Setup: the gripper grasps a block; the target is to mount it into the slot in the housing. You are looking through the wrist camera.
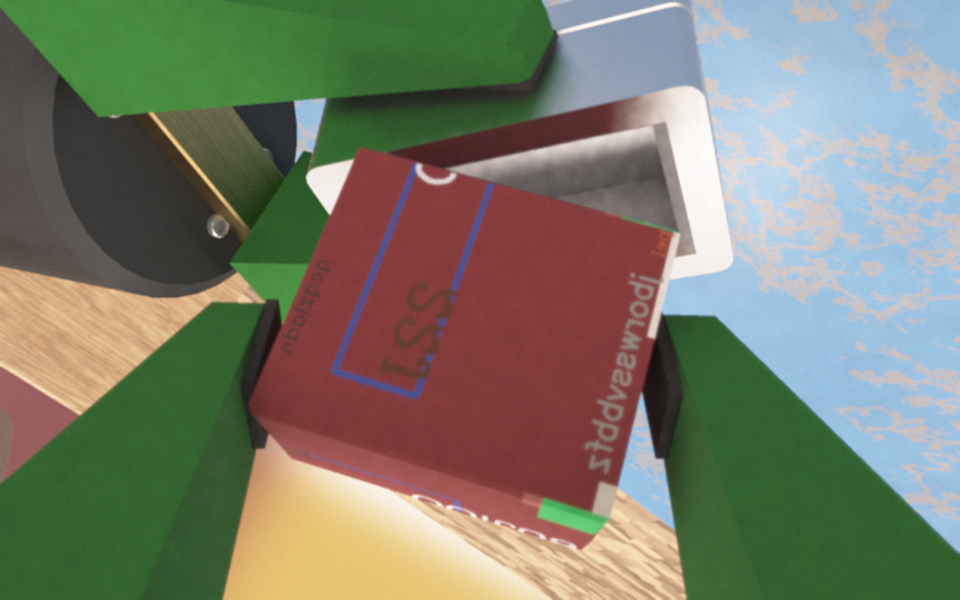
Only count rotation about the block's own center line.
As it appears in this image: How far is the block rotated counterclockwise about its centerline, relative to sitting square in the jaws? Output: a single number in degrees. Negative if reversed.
2
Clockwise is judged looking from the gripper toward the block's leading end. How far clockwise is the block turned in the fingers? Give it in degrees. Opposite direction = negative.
-2
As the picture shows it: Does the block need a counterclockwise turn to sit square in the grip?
no
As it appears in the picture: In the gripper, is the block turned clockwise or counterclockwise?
counterclockwise
